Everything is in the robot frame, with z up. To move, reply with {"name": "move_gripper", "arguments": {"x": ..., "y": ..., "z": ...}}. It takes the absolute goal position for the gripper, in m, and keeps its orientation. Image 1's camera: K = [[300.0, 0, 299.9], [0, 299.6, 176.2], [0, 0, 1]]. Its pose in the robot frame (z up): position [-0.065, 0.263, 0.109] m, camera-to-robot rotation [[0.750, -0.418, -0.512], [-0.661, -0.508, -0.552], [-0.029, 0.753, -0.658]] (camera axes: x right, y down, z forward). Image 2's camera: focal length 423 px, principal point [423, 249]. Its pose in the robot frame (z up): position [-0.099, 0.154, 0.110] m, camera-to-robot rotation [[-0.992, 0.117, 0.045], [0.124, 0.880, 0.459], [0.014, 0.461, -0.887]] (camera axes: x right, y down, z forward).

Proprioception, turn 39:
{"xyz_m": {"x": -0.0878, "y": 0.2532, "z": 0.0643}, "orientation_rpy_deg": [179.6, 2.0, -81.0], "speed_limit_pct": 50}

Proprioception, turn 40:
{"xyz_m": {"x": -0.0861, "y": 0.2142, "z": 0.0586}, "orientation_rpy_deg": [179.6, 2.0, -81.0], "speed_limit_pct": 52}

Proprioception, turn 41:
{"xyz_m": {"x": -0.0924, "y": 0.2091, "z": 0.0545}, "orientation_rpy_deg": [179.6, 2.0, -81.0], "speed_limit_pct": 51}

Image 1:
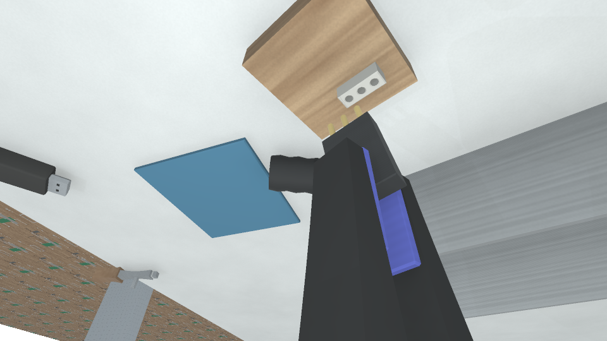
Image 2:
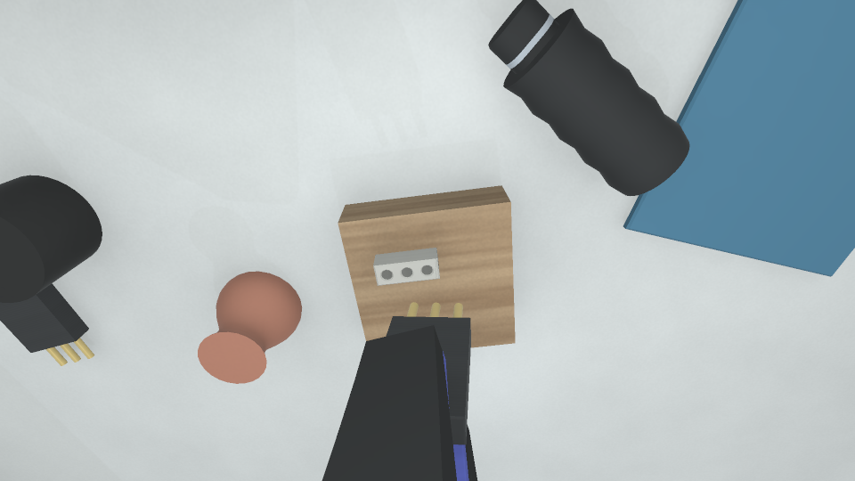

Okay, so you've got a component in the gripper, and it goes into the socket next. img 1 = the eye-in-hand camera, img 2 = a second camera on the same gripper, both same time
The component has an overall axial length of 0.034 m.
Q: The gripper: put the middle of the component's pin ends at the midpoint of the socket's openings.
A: {"name": "move_gripper", "arguments": {"x": -0.0858, "y": 0.2064, "z": 0.0429}}
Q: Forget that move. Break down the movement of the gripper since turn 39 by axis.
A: {"x": -0.0046, "y": -0.0441, "z": -0.0098}
